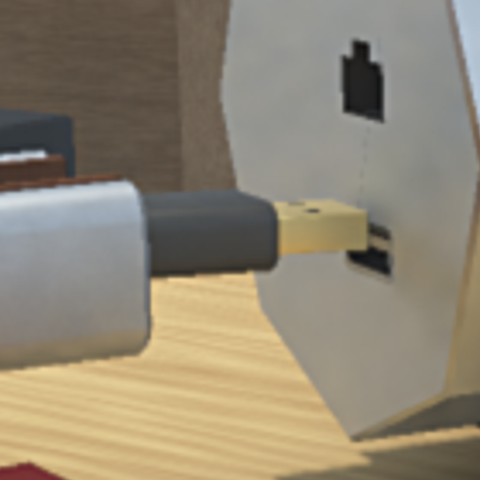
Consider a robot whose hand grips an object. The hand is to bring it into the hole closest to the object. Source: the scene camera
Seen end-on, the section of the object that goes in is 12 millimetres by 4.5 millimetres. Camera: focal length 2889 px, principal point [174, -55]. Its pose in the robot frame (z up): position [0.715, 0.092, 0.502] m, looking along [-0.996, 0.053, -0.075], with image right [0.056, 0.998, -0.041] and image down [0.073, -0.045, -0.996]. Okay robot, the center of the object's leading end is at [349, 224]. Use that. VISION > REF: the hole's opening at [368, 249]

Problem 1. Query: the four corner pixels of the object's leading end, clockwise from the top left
[330, 199], [369, 211], [369, 249], [331, 235]

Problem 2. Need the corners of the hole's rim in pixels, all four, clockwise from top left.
[346, 221], [389, 236], [390, 277], [347, 260]

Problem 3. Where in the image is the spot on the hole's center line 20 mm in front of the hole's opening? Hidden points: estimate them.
[212, 266]

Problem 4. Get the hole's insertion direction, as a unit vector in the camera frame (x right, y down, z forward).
[0.93, -0.06, 0.35]

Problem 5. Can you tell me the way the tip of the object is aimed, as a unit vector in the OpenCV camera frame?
[0.95, -0.02, 0.32]

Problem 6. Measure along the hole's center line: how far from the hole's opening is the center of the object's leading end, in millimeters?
1.3 mm

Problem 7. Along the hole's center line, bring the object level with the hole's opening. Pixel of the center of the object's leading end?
[360, 222]

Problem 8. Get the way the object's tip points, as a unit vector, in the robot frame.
[-0.27, 0.96, -0.04]

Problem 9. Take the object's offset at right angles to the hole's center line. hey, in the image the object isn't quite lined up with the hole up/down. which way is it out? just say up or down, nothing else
up

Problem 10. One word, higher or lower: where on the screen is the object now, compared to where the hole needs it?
higher

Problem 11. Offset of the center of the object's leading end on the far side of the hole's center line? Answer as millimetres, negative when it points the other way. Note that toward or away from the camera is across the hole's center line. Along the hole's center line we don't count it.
+1.5

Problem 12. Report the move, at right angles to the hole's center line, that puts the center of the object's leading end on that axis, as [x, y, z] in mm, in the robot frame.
[2.0, 0.6, -2.8]

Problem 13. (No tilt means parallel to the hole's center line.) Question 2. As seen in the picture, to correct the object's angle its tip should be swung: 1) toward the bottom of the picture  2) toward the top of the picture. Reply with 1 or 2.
2

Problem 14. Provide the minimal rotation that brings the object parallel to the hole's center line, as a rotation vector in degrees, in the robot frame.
[2, 1, 2]
